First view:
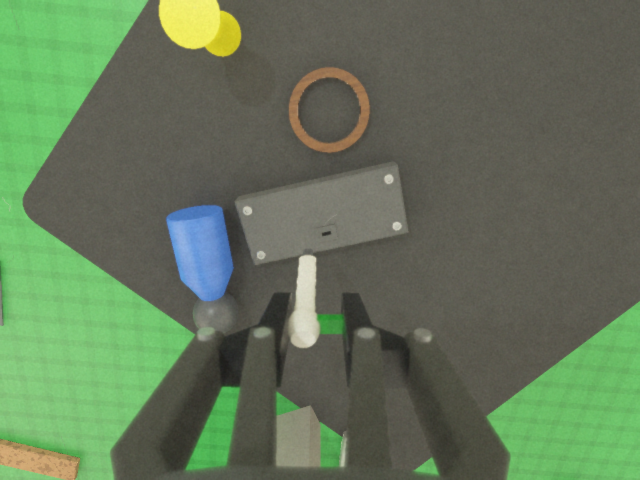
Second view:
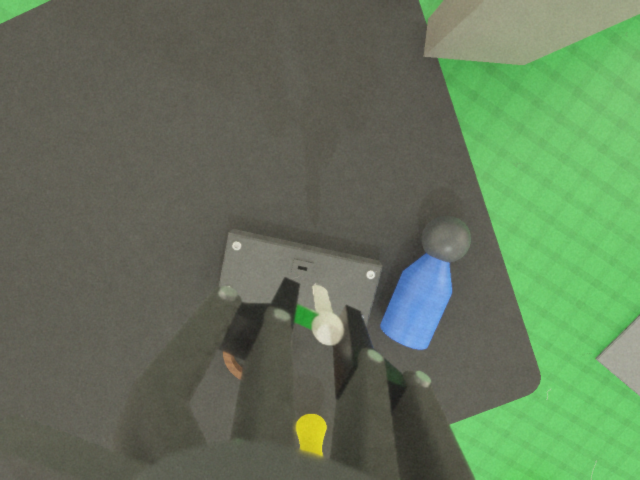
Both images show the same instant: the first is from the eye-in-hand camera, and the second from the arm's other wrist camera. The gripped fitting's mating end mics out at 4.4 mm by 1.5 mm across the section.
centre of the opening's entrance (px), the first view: x=326, y=233
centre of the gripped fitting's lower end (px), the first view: x=308, y=249
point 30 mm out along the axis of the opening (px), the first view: x=327, y=256
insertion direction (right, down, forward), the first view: [0.00, -0.35, 0.94]
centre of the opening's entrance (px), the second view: x=302, y=268
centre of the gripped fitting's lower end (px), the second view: x=318, y=284
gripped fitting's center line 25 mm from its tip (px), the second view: x=321, y=299
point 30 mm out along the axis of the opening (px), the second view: x=301, y=286
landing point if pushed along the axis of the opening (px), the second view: x=318, y=273
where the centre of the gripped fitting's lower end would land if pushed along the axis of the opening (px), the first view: x=309, y=235
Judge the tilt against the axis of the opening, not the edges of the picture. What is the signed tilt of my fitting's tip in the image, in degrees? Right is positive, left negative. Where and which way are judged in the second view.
-1.7°
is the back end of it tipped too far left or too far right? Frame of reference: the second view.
right
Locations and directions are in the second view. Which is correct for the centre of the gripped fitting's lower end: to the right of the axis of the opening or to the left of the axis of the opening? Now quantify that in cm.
0.81 cm right
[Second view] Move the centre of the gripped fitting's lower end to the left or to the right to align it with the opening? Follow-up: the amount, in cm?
0.81 cm left
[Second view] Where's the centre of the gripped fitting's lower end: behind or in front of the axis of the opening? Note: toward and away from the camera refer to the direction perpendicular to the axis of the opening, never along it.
behind
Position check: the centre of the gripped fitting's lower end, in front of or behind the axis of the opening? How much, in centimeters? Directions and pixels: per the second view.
0.26 cm behind
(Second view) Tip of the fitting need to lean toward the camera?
Yes
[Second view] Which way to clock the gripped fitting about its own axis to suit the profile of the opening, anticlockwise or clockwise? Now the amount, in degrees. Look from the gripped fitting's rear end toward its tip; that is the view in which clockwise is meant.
Hard to tell from this view: somewhere between 6.0° anticlockwise and 35.0° anticlockwise. A closer look or another angle would help.
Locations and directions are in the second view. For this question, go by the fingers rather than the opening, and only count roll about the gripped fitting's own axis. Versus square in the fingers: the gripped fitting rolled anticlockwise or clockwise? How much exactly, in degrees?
Can't tell exactly from this view: probably between 4.0° clockwise and 24.0° anticlockwise. A closer look or another angle would help.
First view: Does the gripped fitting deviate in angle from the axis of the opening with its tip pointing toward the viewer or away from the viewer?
toward
